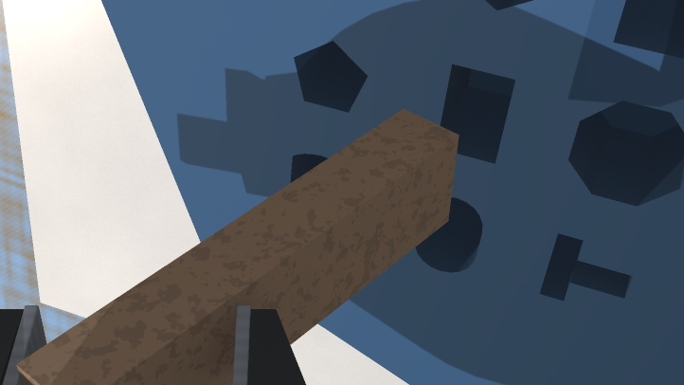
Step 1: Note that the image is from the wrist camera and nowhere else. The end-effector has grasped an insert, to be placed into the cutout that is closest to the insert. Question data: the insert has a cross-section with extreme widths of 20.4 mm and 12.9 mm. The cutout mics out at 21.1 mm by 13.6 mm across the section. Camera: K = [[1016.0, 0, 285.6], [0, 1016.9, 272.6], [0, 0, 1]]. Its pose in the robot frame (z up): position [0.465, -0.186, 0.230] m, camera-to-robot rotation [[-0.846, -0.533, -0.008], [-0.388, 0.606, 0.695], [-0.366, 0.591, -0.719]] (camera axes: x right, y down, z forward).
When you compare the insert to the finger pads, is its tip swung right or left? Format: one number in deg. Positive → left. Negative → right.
-43.3
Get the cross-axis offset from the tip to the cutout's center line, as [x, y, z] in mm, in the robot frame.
[-4.5, 2.9, 0.0]
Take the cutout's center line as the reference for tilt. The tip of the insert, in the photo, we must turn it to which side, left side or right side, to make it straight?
left
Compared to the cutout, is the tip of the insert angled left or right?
Right.
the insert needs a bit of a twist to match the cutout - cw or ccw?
cw
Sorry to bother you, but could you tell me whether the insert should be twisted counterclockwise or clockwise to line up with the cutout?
Clockwise
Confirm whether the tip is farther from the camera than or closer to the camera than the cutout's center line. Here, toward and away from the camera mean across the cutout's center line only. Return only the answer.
closer
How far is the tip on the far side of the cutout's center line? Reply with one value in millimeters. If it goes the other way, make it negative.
-3
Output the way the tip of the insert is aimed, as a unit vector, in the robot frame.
[-0.32, -0.20, -0.93]
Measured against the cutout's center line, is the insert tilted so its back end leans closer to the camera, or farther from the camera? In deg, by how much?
farther, 9.4°
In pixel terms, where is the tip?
(426, 165)
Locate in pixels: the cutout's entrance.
(474, 115)
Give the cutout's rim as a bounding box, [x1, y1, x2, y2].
[435, 64, 515, 163]
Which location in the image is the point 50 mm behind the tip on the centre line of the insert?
(242, 298)
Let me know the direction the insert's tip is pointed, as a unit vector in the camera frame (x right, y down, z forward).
[0.69, -0.50, 0.53]
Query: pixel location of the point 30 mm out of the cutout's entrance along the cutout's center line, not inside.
(438, 189)
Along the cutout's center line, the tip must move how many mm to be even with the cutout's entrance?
30 mm
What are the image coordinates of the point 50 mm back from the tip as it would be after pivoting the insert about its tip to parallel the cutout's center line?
(341, 329)
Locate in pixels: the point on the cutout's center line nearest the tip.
(438, 188)
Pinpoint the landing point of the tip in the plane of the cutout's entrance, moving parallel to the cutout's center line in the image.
(463, 94)
